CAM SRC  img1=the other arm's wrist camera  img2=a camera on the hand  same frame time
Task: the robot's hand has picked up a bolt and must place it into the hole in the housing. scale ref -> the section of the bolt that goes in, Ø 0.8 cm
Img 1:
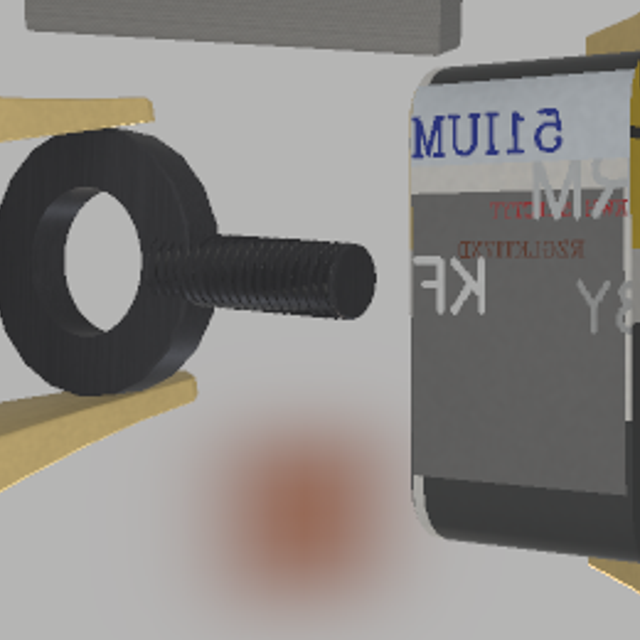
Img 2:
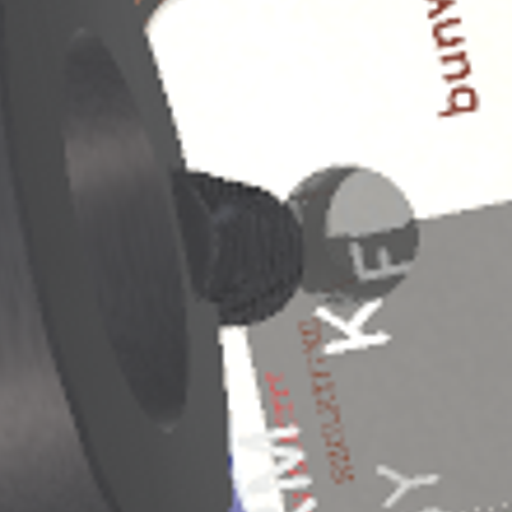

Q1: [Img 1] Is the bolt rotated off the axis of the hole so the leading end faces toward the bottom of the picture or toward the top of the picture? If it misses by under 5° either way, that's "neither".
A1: neither
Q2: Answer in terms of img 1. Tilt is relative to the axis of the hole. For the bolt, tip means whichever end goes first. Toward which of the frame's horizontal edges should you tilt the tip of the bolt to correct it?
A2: Toward the top edge
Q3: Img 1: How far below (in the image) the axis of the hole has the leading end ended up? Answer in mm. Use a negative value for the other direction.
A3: -0.4
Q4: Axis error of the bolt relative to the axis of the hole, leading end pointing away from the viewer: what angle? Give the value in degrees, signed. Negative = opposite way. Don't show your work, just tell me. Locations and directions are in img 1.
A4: 2.7
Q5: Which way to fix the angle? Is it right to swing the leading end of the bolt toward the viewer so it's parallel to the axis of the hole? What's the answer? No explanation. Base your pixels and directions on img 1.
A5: Yes
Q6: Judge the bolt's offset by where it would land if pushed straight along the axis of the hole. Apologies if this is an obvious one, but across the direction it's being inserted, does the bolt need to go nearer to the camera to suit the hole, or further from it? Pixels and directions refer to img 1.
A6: nearer
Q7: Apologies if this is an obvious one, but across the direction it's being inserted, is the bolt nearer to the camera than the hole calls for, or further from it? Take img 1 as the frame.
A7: further
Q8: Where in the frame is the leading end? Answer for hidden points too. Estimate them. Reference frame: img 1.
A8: (355, 282)
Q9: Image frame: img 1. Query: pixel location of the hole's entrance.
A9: (551, 288)
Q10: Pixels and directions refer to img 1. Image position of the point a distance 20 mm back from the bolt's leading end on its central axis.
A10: (201, 269)
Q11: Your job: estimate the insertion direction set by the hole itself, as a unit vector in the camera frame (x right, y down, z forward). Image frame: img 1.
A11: [0.88, -0.01, -0.47]
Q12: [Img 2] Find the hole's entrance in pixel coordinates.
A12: (346, 235)
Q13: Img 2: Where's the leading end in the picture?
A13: (235, 254)
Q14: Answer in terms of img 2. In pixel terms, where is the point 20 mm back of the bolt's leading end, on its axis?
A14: (152, 247)
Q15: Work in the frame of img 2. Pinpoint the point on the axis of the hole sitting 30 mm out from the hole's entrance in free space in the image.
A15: (241, 261)
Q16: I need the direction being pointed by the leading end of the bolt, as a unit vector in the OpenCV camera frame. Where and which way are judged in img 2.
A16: [0.31, 0.06, 0.95]
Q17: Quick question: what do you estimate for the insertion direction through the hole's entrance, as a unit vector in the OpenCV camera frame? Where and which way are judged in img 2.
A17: [0.34, -0.01, 0.94]
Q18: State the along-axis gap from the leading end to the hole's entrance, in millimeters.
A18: 23.5
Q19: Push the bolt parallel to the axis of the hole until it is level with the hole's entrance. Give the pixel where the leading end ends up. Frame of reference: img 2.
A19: (319, 235)
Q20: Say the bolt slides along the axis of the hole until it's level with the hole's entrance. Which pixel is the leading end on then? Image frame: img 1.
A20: (560, 283)
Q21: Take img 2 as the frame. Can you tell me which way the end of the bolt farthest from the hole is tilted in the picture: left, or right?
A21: Right
